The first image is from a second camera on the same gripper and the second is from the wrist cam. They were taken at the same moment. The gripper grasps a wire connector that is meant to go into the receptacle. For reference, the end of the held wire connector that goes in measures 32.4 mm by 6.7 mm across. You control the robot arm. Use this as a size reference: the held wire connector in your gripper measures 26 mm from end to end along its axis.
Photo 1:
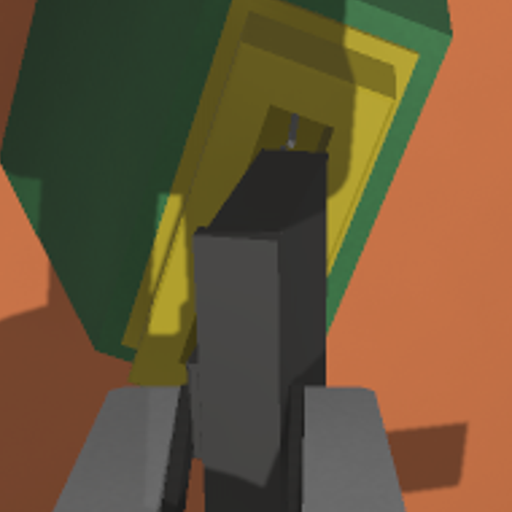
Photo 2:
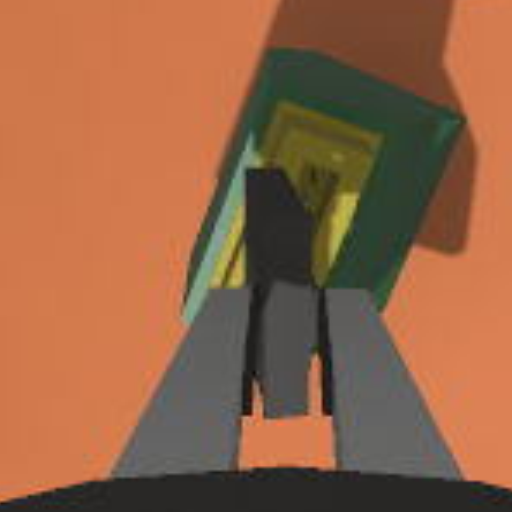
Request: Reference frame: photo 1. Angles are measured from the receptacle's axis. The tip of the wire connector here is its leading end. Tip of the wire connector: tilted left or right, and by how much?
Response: Right by 8°

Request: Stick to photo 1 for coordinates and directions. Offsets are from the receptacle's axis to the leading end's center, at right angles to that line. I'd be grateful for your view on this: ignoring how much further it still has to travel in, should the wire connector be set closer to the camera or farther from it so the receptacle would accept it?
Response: closer

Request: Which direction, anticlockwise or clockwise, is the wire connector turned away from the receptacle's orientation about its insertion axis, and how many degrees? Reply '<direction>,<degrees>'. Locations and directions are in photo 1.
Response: anticlockwise,20

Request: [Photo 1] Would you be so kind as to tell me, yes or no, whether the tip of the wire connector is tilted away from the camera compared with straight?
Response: Yes

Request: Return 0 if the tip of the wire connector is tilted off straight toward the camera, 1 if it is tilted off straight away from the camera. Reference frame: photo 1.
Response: 1

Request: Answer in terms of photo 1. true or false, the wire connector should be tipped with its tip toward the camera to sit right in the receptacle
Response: true

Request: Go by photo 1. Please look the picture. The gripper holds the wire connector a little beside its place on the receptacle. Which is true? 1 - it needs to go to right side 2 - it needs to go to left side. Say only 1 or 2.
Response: 2

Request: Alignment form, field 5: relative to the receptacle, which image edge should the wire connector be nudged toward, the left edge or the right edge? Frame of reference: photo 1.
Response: Left edge

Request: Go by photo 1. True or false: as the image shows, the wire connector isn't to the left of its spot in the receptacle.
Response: True
